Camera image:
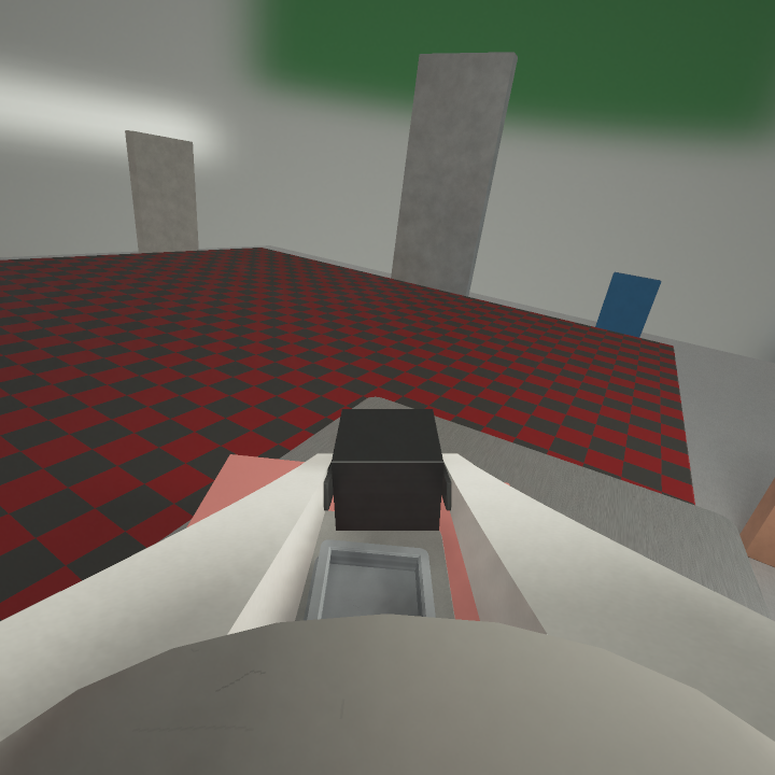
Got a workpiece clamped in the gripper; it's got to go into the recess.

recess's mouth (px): [373, 588]
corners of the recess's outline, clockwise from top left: [331, 547], [418, 556], [425, 638], [318, 629]
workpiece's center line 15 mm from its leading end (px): [387, 458]
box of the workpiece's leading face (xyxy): [335, 469, 439, 531]
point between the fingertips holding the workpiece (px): [387, 463]
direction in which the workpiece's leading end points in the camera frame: [0.00, 0.90, 0.43]
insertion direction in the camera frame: [-0.12, 0.90, 0.41]
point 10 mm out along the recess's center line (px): [376, 569]
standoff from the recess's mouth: 44.2 mm

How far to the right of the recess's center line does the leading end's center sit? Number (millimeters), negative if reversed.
-0.3

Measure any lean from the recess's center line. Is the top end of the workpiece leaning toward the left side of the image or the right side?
Left side

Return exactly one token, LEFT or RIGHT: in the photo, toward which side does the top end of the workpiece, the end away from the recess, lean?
LEFT

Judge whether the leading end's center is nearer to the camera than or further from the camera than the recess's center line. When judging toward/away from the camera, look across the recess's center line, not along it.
nearer

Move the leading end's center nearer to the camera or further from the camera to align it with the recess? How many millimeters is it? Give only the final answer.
1.7 mm further

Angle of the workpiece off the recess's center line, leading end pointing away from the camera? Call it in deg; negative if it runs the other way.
2
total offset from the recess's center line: 1.8 mm
